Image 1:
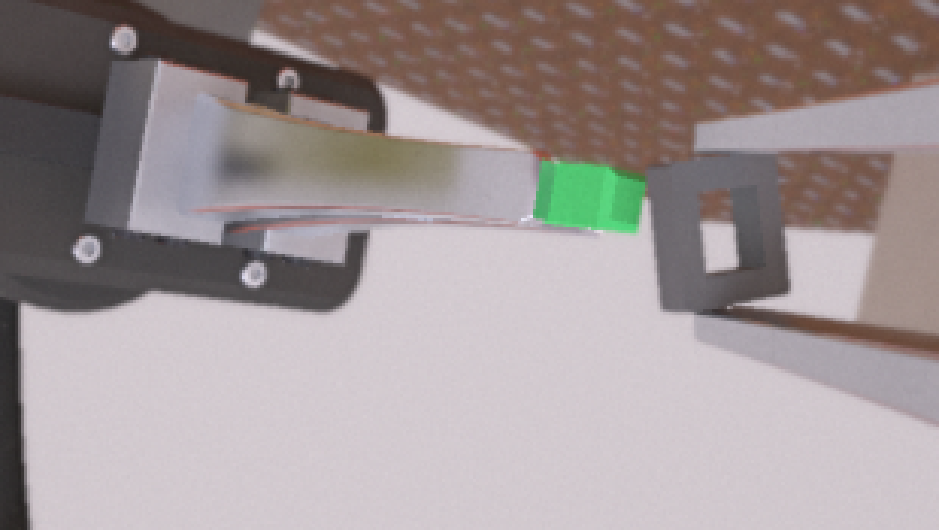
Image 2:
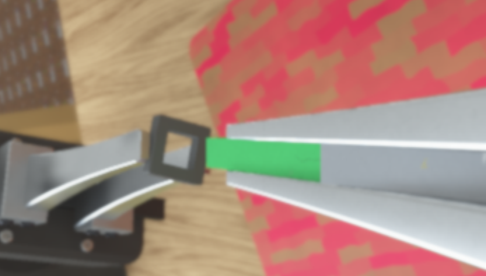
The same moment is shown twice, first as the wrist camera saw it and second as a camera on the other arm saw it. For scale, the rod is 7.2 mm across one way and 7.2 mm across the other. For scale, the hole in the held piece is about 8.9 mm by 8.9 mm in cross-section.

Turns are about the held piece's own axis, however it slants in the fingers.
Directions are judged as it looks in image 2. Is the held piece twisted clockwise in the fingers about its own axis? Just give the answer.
yes

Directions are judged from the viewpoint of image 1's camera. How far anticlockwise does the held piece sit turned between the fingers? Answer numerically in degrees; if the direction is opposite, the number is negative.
4
